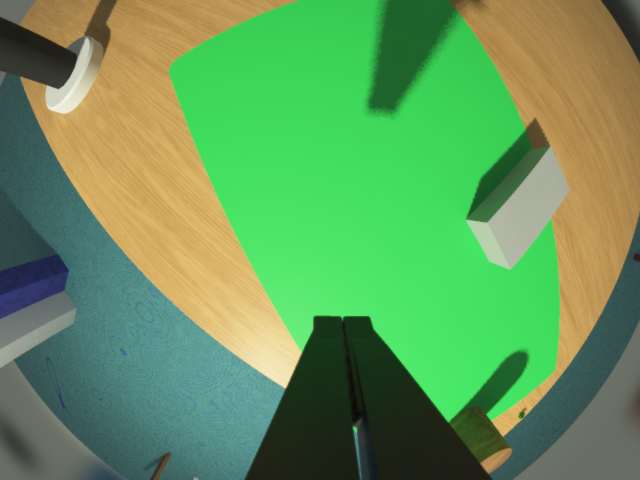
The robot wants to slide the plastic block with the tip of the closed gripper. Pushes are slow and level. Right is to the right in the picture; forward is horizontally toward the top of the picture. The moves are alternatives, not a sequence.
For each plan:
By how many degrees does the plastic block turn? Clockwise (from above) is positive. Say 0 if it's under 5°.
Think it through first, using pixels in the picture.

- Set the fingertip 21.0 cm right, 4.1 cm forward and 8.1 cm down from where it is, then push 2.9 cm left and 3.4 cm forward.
Center of mass: (524, 203)
Path: (553, 214) to (535, 173)
Looking along the push, its line passes 3.6 cm right of the center of mass.
Pushing on the right turns it counterclockwise.
Answer: -33

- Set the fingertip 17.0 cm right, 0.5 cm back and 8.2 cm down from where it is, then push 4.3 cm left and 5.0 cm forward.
Center of mass: (524, 203)
Path: (522, 265) to (493, 204)
Looking along the push, its line passes 2.5 cm left of the center of mass.
Pushing on the left turns it clockwise.
Answer: 42

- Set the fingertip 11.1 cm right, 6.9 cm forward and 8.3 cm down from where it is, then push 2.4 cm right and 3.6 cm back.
Center of mass: (524, 203)
Path: (477, 171) to (499, 220)
Looking along the push, its line passes 2.7 cm right of the center of mass.
Pushing on the right turns it counterclockwise.
Answer: -33

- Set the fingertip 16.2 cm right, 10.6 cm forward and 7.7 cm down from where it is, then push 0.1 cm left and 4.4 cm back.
Center of mass: (524, 203)
Path: (523, 134) to (525, 186)
Looking along the push, its line passes 0.3 cm left of the center of mass.
The fingertip meets that side 42° from head-on, so it slides along it, and the force ends up left of the center of mass.
That turns it clockwise.
Answer: 26

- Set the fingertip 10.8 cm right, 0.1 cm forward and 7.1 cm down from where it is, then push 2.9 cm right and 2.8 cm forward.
Center of mass: (524, 203)
Path: (479, 264) to (510, 226)
The line of the push goes through the center of mass.
That leaves almost no lever to turn it.
Answer: 0

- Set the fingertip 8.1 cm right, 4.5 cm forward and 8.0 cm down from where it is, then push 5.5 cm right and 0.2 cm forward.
Center of mass: (524, 203)
Path: (446, 201) to (503, 202)
The line of the push goes through the center of mass.
The fingertip meets that side 52° from head-on, so it slides along it, and the force ends up right of the center of mass.
That turns it counterclockwise.
Answer: -22

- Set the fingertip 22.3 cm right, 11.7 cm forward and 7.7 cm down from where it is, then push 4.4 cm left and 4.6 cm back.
Center of mass: (524, 203)
Path: (560, 137) to (538, 178)
Looking along the push, its line passes 0.1 cm left of the center of mass.
That leaves almost no lever to turn it.
Answer: 0

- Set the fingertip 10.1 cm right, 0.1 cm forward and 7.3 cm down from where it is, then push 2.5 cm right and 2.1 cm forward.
Center of mass: (524, 203)
Path: (469, 264) to (496, 236)
Looking along the push, its line passes 0.1 cm left of the center of mass.
That leaves almost no lever to turn it.
Answer: 0
